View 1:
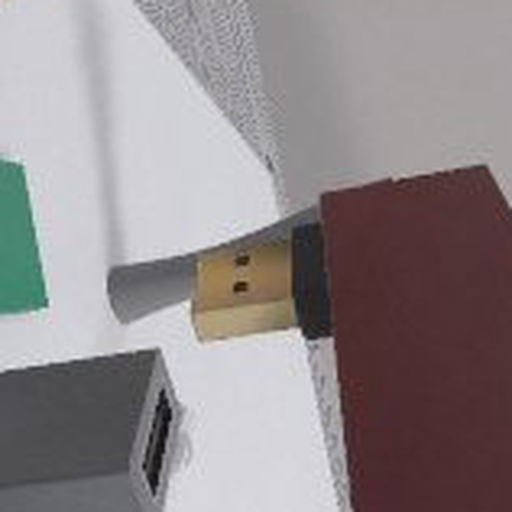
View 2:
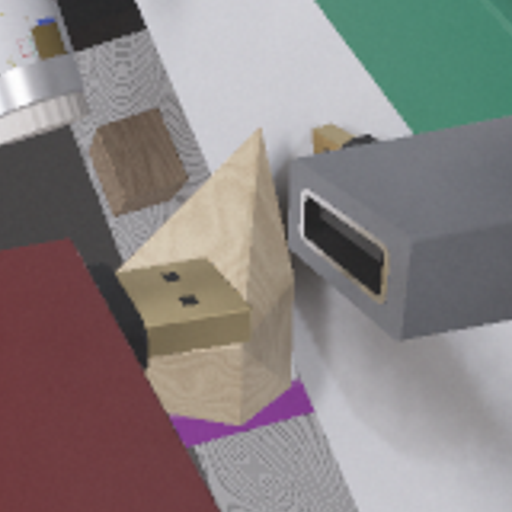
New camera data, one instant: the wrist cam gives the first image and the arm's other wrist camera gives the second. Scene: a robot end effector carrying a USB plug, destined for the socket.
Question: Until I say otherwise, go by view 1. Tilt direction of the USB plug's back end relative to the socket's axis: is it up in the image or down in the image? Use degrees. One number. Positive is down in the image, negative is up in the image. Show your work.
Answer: Tip at (198, 296)
10 mm back along its center line: (280, 283)
If it were straight, that would be at (280, 284)
The difference has a component of 0.6 px up in the image
At about 8.58 px/mm, that's 0.6 / 8.58 = 0.1 mm
Its back end leans asin(0.1 / 10) = 1° that way, so its tip points down in the image
Answer: -1
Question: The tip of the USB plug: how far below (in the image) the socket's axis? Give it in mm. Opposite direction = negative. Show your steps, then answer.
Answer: Tip at (198, 296), socket at (158, 437)
Gap along the axis ≈ 6.3 mm
Pushed straight in, it lands at (147, 304)
Its miss has a component of 133.6 px up in the image
Scale that way ≈ 8.9 px/mm
Offset = 133.6 / 8.9 = 15.0 mm
Answer: -15.0
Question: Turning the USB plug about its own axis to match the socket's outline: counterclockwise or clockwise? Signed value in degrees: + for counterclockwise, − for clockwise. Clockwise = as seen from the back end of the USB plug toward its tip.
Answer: -1
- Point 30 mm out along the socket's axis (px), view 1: (419, 402)
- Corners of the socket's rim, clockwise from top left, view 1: (161, 381), (172, 413), (154, 501), (141, 466)
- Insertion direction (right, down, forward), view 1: [-0.98, 0.17, 0.09]
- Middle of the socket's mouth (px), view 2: (340, 242)
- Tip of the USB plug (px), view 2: (229, 296)
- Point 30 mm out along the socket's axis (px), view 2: (39, 299)
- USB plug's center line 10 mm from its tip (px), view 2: (143, 311)
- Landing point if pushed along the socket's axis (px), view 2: (283, 286)
